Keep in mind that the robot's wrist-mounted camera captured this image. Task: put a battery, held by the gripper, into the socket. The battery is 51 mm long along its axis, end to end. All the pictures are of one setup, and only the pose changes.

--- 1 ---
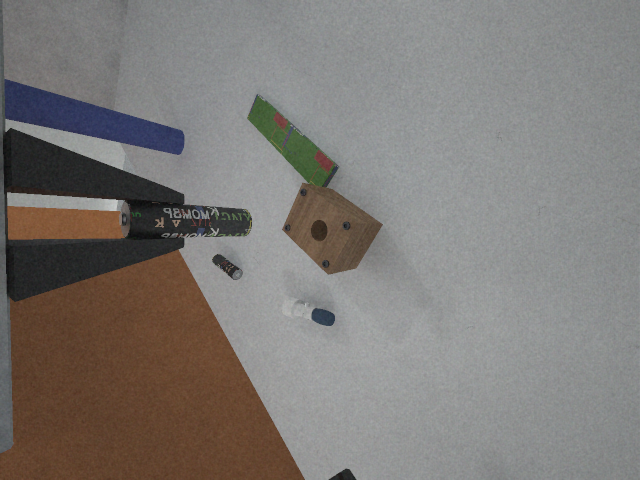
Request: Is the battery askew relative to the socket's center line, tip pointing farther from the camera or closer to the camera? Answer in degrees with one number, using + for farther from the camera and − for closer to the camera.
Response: 0

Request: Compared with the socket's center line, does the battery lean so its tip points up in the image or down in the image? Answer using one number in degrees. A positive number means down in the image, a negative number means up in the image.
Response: 0
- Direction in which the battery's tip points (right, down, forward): [0.62, -0.01, 0.78]

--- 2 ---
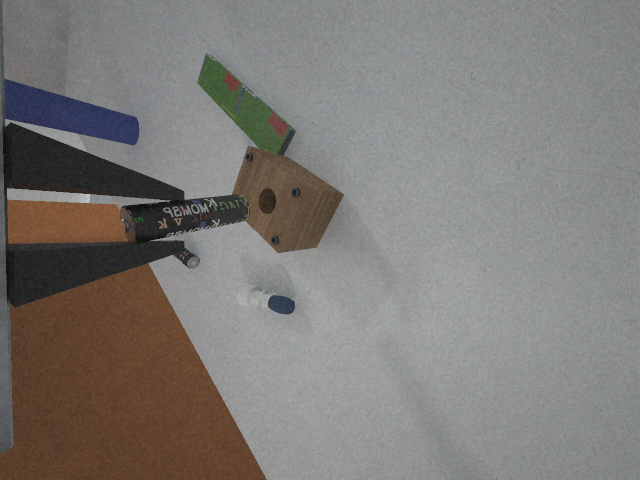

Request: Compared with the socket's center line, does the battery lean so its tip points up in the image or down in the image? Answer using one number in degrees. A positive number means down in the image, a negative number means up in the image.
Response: -10

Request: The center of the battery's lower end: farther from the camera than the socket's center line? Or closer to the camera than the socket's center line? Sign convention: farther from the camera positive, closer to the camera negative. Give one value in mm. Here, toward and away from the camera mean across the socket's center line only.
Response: -4
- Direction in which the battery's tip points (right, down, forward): [0.57, -0.21, 0.79]

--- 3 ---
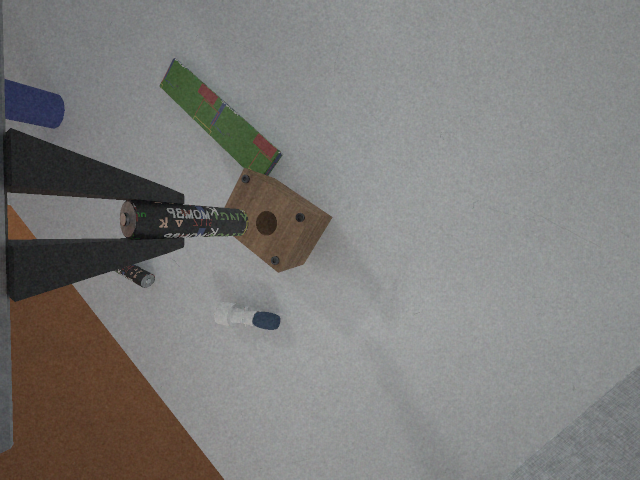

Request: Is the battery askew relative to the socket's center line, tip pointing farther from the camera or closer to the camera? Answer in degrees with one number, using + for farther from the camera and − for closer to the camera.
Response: -11

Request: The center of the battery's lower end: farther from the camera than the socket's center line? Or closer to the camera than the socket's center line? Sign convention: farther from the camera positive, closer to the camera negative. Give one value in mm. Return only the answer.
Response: 0
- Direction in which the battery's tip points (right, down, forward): [0.52, -0.02, 0.85]

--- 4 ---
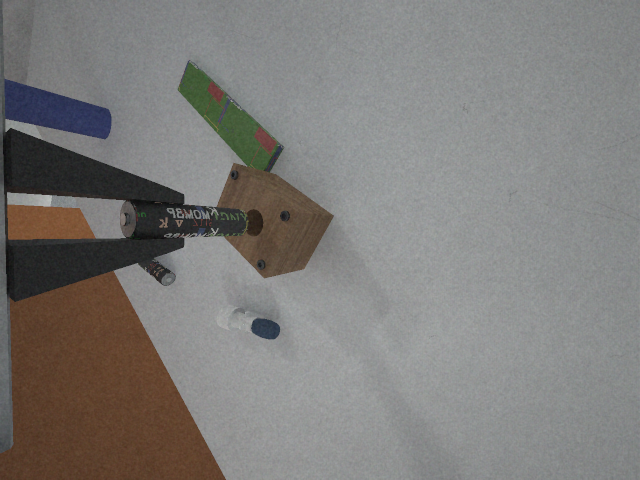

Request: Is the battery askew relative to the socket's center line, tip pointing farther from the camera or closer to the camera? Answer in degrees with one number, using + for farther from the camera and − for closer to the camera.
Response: 0

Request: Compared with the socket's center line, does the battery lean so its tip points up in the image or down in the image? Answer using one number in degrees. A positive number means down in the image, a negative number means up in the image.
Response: 0

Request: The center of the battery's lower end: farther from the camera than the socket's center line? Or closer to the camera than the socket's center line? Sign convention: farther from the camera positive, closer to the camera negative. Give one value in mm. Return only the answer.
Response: 0
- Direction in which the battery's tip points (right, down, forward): [0.52, -0.02, 0.85]

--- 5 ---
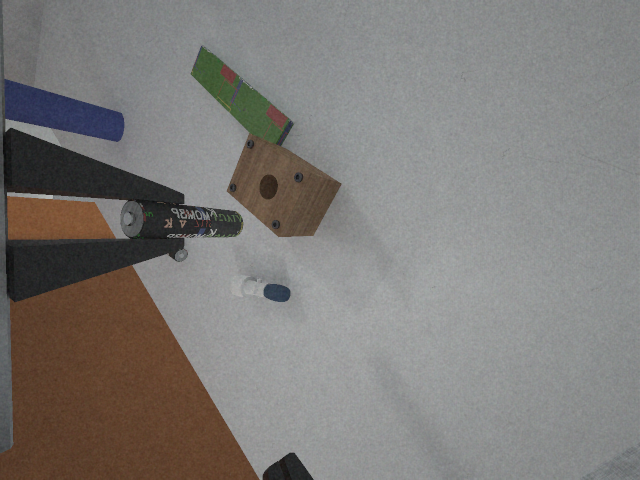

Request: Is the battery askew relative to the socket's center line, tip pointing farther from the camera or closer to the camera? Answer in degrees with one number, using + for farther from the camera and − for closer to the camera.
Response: +8

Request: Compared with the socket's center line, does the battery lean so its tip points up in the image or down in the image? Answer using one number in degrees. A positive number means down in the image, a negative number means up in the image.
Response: +2
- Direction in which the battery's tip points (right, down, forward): [0.38, 0.00, 0.92]

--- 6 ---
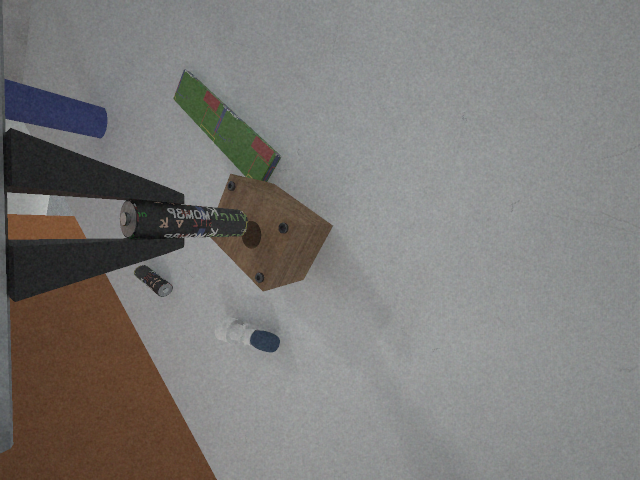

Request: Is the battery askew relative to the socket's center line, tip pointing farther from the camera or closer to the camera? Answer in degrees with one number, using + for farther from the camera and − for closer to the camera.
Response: 0

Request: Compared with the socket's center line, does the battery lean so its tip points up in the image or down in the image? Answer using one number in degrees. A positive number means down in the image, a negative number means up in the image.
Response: 0

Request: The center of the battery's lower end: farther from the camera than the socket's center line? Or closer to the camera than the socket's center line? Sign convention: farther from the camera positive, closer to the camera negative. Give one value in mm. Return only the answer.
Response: +2
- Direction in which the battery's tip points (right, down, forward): [0.51, -0.01, 0.86]

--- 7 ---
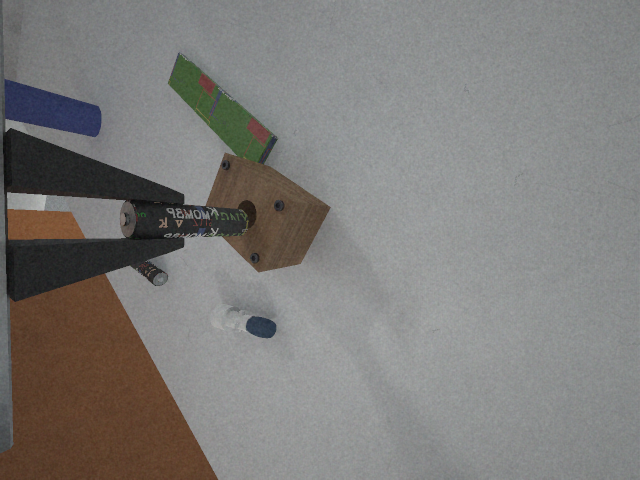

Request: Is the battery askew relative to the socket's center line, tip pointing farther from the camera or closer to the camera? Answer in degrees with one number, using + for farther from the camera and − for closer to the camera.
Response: -1

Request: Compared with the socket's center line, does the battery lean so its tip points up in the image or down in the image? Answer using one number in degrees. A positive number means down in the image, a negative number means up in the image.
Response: 0

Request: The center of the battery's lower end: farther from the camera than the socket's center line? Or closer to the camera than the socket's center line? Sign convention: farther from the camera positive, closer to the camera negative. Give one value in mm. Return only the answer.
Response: +2
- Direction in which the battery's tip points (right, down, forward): [0.52, -0.02, 0.85]

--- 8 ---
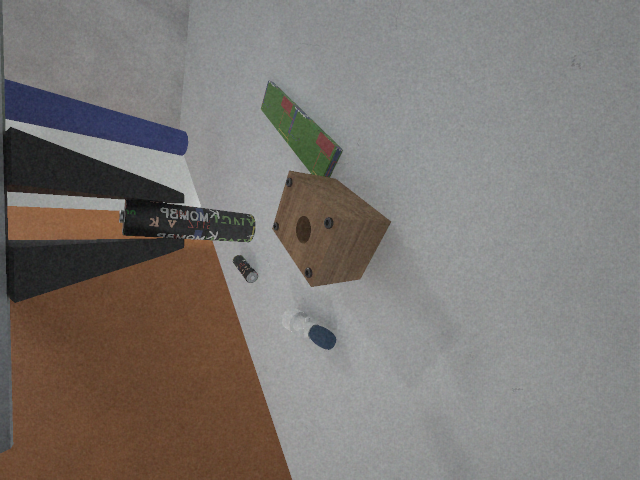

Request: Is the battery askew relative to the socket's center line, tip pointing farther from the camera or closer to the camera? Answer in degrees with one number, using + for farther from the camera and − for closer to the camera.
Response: +3

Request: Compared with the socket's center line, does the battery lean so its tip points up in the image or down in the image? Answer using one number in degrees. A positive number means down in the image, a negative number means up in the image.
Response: +4

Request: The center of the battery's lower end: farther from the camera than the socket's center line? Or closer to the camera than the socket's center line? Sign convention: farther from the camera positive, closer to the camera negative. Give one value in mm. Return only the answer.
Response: +6
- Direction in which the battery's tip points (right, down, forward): [0.75, 0.07, 0.66]
